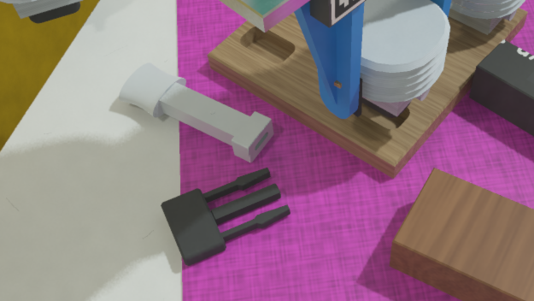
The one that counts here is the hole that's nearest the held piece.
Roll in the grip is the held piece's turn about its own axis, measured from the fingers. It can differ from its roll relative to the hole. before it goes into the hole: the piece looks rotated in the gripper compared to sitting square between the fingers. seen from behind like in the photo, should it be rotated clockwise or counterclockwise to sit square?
clockwise
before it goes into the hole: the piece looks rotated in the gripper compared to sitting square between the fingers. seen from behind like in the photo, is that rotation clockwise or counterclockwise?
counterclockwise
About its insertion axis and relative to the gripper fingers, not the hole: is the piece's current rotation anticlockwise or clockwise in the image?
anticlockwise
